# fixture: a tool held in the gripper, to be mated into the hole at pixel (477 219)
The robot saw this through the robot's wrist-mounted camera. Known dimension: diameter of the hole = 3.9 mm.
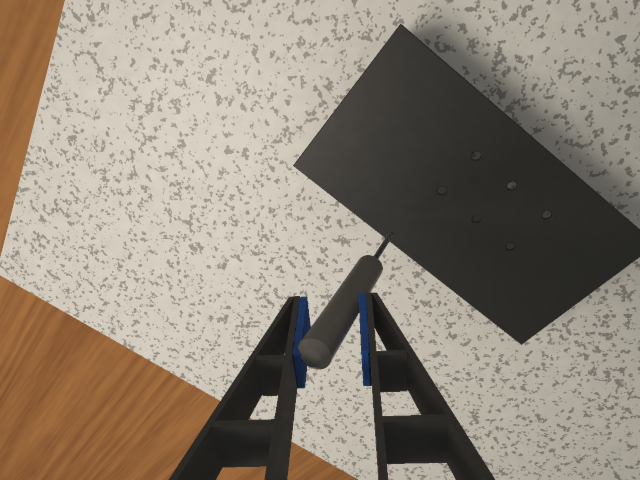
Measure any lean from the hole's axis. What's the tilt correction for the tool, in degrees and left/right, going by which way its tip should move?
9° left

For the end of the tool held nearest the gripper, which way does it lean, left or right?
left

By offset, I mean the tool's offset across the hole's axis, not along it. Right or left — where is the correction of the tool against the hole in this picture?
Right

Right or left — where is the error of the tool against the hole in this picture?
Left

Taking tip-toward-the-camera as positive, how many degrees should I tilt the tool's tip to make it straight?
4 degrees
